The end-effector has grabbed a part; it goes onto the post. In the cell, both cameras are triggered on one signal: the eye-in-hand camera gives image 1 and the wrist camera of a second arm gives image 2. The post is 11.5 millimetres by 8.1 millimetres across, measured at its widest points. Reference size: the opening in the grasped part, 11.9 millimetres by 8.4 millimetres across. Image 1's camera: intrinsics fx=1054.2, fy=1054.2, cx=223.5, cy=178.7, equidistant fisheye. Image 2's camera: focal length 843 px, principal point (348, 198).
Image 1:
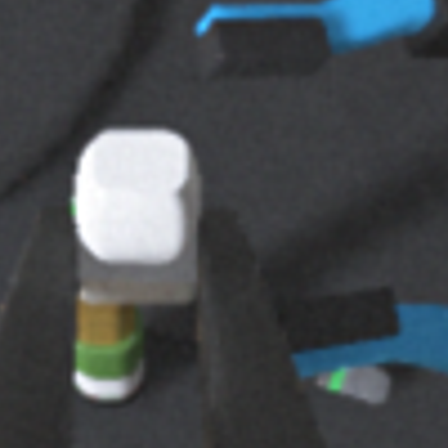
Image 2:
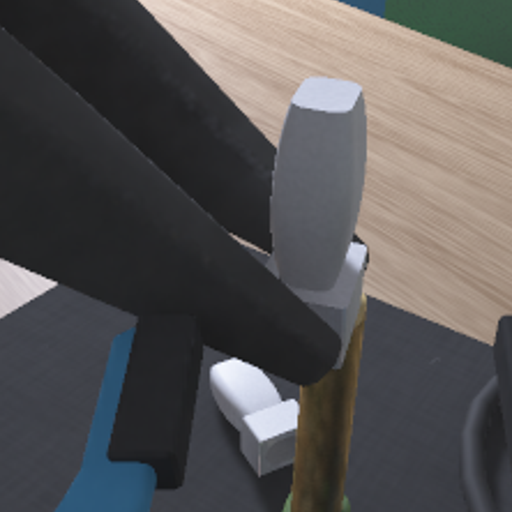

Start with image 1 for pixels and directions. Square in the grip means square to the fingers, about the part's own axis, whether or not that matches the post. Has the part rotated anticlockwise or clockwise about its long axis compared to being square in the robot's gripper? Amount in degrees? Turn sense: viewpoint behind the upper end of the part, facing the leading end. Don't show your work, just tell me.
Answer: 0 degrees
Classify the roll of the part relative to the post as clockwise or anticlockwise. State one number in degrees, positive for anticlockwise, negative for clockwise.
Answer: 0
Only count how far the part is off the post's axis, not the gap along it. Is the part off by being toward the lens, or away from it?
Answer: Toward the lens, 3.2 mm.
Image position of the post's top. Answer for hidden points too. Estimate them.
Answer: (93, 242)
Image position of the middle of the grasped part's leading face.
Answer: (138, 261)
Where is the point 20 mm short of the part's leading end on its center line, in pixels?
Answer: (138, 208)
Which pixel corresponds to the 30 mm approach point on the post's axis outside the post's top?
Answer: (84, 154)
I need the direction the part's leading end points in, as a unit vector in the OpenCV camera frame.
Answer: [-0.08, 0.39, 0.92]
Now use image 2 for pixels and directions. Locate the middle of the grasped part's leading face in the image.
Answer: (308, 327)
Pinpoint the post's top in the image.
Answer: (337, 306)
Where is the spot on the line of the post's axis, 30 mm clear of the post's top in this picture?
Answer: (356, 111)
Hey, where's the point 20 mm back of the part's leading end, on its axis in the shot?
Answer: (318, 199)
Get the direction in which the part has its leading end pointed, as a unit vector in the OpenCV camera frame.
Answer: [-0.09, 0.87, 0.48]
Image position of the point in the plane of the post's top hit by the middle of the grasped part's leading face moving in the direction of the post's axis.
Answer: (308, 328)
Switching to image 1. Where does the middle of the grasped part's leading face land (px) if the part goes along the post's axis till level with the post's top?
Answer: (138, 261)
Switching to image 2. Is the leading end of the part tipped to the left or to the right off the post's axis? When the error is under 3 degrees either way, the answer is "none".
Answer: none
